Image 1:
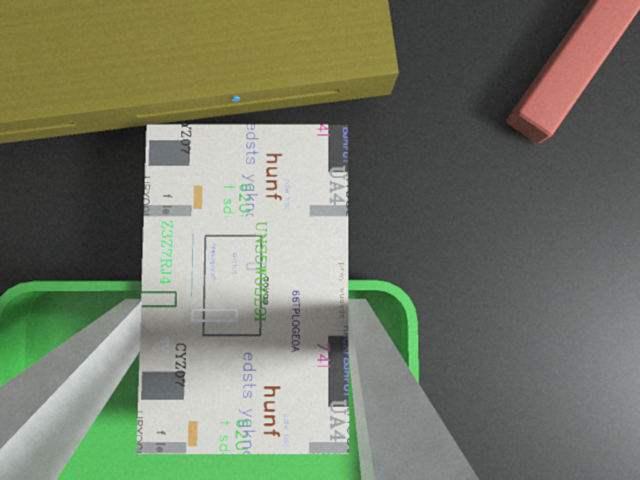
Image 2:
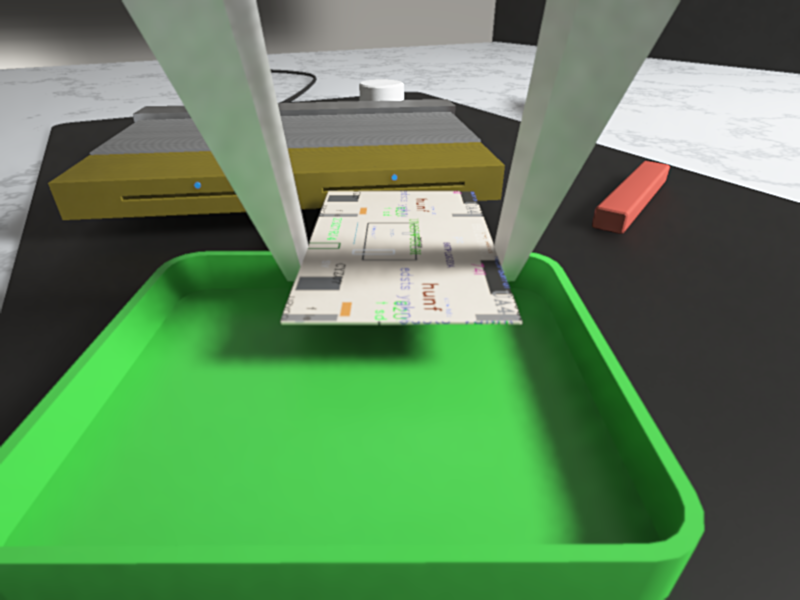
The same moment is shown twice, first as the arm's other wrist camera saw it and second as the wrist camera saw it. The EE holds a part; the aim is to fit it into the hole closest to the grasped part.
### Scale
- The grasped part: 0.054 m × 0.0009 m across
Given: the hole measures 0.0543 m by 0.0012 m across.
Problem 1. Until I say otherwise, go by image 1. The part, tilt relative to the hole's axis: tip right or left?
right
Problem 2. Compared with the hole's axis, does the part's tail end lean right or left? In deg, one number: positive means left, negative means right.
7
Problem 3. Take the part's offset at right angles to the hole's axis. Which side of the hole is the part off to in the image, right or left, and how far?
Right, 1.8 mm
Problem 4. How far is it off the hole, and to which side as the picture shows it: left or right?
1.8 mm to the right
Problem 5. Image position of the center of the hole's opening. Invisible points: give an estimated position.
(238, 103)
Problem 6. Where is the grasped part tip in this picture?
(247, 124)
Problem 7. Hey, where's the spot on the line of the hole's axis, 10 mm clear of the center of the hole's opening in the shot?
(242, 139)
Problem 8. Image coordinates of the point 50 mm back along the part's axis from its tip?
(244, 311)
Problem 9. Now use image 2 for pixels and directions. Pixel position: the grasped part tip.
(401, 192)
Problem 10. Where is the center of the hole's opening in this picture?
(394, 187)
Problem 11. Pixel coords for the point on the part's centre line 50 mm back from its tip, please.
(401, 251)
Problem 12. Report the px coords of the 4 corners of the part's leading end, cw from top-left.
(332, 191), (469, 191), (469, 193), (332, 193)
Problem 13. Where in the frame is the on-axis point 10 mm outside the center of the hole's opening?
(397, 196)
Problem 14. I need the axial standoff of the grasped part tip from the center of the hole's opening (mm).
6.1 mm
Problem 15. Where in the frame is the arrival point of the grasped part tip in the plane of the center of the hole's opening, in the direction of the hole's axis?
(399, 186)
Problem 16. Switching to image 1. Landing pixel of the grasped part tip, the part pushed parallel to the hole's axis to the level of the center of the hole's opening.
(244, 102)
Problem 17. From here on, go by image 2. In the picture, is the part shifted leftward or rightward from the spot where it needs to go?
It's shifted rightward.
